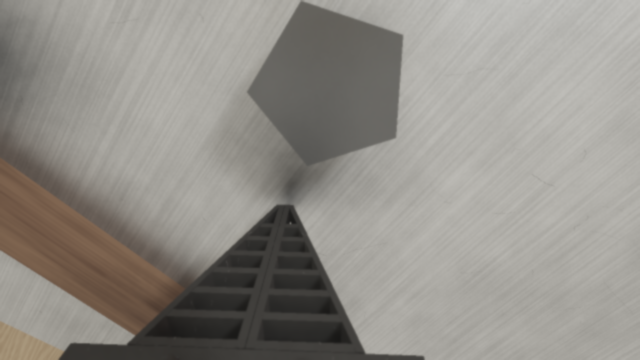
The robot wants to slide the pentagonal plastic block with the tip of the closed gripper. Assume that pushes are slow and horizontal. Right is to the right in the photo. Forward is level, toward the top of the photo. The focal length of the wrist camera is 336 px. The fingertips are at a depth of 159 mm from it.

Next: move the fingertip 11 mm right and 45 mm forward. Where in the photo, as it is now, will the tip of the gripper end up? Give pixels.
[307, 117]

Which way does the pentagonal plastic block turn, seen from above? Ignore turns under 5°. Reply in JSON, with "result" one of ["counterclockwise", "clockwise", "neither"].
{"result": "neither"}

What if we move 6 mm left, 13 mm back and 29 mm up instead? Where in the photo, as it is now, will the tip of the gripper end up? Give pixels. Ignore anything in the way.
[261, 273]

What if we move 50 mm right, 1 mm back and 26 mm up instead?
[400, 247]

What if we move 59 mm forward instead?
[279, 84]
